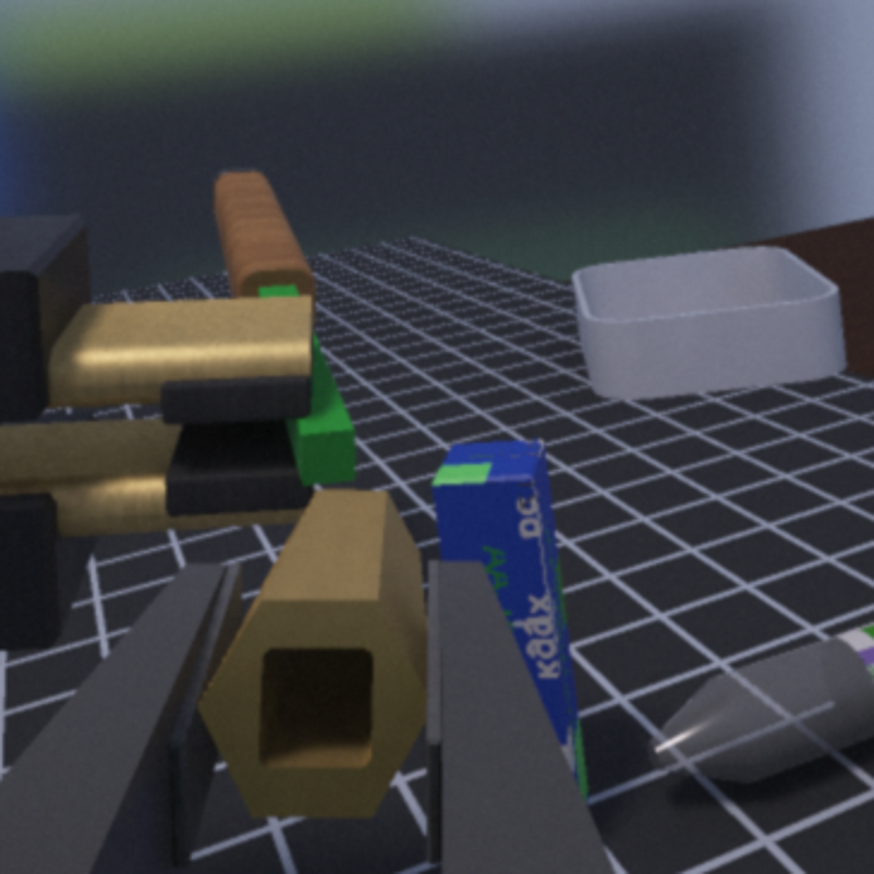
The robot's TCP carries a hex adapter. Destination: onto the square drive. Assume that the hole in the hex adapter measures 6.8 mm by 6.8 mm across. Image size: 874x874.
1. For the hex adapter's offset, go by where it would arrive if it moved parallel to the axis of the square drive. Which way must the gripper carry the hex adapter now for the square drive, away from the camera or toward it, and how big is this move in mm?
Toward the camera, 2 mm.
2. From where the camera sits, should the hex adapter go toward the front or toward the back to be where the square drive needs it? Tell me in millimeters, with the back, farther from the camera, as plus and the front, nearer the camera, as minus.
-2 mm
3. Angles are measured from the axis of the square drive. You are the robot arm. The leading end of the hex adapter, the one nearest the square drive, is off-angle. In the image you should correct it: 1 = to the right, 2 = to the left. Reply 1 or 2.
2
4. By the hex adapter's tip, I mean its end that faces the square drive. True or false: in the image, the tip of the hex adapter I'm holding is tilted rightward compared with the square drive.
True
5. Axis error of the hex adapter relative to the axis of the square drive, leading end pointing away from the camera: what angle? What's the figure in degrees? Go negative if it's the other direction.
21
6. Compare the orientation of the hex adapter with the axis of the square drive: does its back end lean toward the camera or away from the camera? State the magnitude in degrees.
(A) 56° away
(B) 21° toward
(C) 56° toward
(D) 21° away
B
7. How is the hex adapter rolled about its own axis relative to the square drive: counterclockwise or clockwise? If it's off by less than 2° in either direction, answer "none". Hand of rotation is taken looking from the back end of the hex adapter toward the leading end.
clockwise
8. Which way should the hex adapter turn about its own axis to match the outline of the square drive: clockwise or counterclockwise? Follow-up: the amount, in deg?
4° counterclockwise
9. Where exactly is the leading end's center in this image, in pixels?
(350, 552)
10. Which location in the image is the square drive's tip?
(328, 457)
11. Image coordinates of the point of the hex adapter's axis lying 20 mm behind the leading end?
(340, 597)
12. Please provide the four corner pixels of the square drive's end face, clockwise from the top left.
(301, 434), (355, 429), (356, 480), (302, 486)
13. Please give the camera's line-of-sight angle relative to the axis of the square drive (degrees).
26
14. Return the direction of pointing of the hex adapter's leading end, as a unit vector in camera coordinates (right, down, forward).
[-0.05, 0.17, 0.98]
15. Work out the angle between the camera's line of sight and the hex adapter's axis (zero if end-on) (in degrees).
11
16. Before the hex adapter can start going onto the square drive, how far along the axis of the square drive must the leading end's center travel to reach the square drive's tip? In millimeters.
17 mm
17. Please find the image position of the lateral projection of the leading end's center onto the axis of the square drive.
(352, 528)
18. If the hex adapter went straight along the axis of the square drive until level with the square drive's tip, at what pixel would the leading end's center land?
(327, 478)
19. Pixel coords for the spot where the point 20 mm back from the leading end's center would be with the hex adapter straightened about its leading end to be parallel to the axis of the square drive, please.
(387, 669)
